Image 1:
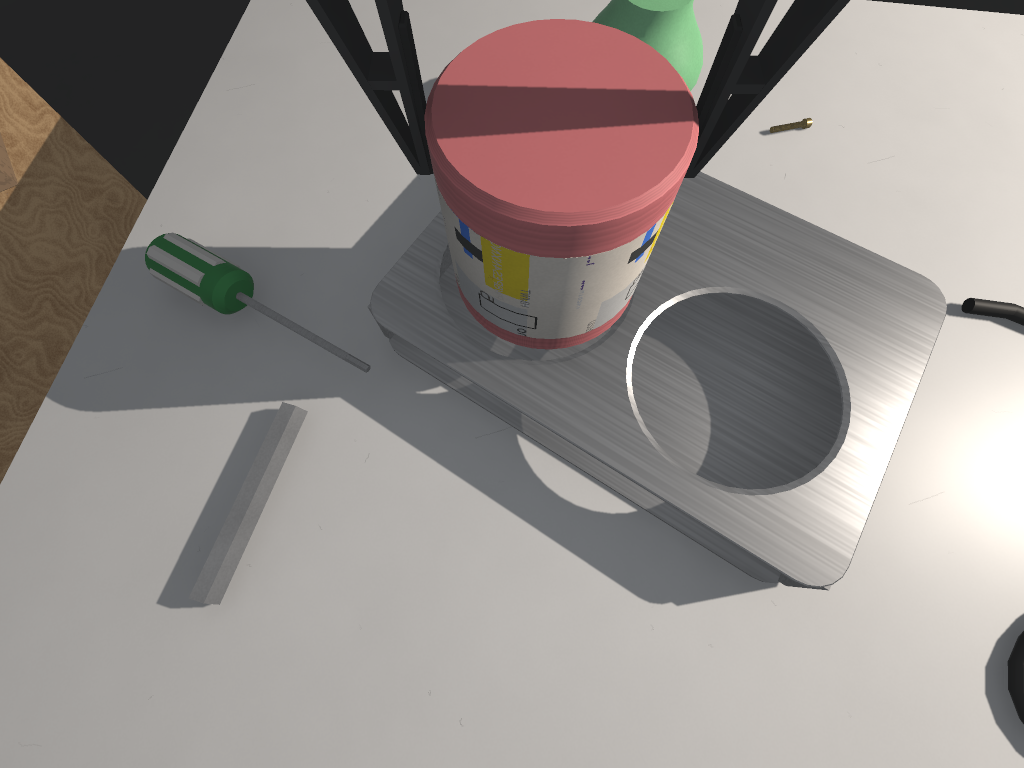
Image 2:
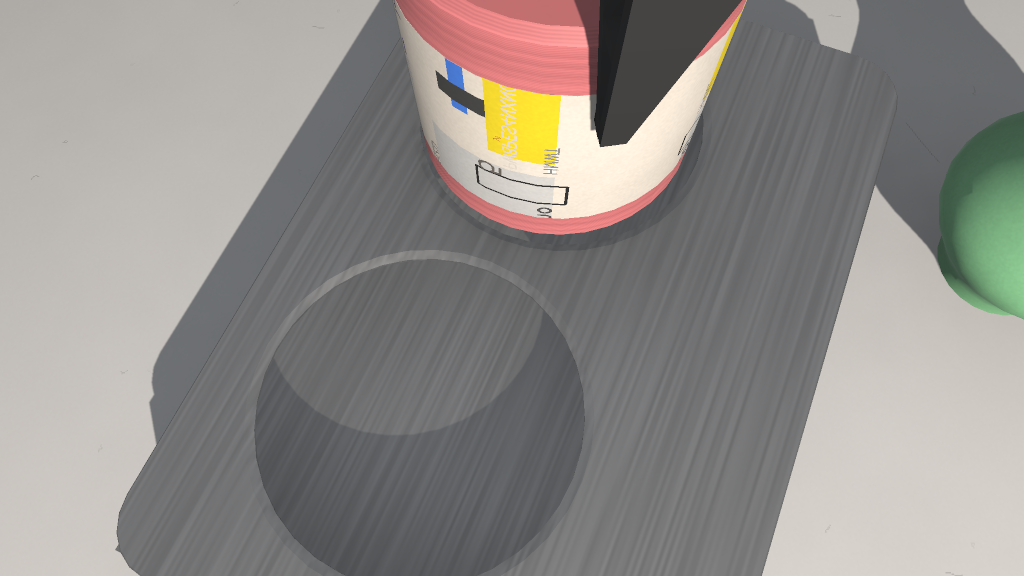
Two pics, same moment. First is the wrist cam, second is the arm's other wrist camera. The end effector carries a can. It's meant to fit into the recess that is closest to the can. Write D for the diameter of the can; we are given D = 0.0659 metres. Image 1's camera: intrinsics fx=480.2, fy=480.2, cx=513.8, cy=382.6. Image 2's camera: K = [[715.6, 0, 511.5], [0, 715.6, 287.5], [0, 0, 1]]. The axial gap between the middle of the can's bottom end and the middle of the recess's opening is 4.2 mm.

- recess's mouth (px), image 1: [534, 271]
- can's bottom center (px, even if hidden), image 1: [545, 270]
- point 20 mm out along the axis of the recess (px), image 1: [536, 238]
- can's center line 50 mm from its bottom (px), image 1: [555, 166]
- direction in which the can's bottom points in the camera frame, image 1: [0.00, 0.35, 0.94]
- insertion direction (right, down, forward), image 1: [0.01, 0.34, 0.94]
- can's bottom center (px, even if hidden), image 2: [555, 117]
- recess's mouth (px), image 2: [561, 114]
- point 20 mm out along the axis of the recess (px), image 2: [565, 63]
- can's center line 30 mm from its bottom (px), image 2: [561, 35]
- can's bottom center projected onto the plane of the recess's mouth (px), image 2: [554, 127]
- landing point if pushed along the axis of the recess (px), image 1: [544, 276]
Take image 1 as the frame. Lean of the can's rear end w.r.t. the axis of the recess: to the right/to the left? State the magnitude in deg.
right, 0.2°
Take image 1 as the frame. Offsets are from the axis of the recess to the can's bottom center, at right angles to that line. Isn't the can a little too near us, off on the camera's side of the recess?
Yes
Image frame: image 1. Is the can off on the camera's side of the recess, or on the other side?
the camera's side
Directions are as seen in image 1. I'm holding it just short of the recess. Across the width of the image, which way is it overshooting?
To the right.
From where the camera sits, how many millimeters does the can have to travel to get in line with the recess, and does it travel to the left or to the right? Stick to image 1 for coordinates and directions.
3.9 mm, to the left
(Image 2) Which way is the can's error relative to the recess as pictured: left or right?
Left
